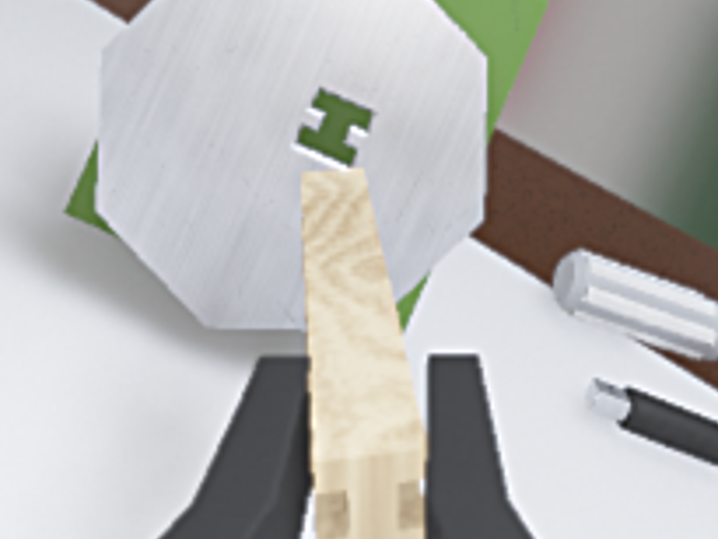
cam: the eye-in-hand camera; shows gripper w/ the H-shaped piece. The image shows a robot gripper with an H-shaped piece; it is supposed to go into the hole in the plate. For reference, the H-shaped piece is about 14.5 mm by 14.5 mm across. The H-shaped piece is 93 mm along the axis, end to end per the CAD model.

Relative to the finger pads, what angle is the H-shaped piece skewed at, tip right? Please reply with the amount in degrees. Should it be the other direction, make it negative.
-10
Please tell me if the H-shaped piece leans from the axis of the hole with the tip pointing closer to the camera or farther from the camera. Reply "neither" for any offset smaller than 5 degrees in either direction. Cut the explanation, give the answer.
neither
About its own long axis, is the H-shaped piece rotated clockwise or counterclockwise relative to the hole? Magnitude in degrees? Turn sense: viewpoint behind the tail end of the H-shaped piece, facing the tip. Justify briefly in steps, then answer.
Across its tip, its midline runs from (301, 203) to (363, 198)
Matched to the hole, that would run from (303, 190) to (360, 211)
So it's rolled about 25° counterclockwise
Answer: 25 degrees counterclockwise
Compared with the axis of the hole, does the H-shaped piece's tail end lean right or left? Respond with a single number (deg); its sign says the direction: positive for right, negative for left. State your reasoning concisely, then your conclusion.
Tip at (332, 200)
50 mm back along its center line: (348, 320)
If it were straight, that would be at (302, 306)
The difference has a component of 47.5 px right
At about 5.69 px/mm, that's 47.5 / 5.69 = 8.3 mm
Its tail end leans asin(8.3 / 50) = 10° that way, so its tip points left
Answer: 10
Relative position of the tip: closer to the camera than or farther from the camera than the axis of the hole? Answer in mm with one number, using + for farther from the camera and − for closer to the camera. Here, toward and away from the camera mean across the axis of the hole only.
8.2
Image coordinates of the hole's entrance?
(334, 129)
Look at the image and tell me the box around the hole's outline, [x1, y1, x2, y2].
[296, 90, 371, 168]
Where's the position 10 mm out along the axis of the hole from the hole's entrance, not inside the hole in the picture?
(330, 141)
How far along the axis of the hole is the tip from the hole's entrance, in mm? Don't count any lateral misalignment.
Can't tell exactly from this far: roughly 15 to 40 mm. A closer look would help.
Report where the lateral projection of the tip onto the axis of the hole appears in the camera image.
(323, 160)
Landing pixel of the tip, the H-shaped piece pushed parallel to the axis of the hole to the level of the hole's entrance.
(342, 165)
